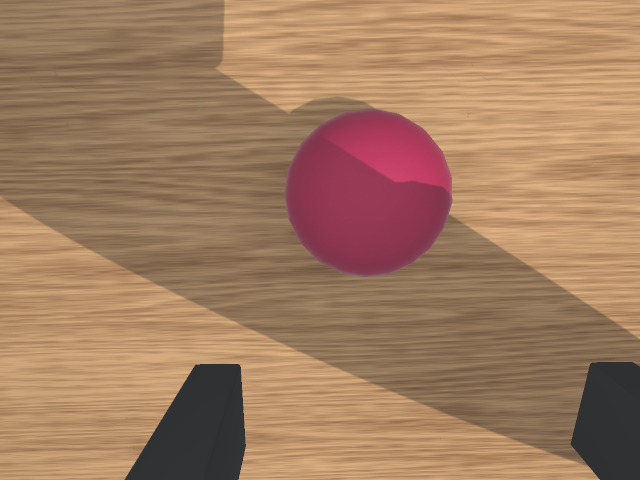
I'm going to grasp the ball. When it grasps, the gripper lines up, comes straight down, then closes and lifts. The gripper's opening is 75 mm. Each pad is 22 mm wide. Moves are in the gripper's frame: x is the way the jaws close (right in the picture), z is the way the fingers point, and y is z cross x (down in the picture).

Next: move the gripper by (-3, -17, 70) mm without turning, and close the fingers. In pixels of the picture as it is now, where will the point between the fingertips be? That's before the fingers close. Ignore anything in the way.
(363, 242)

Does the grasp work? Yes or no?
Yes
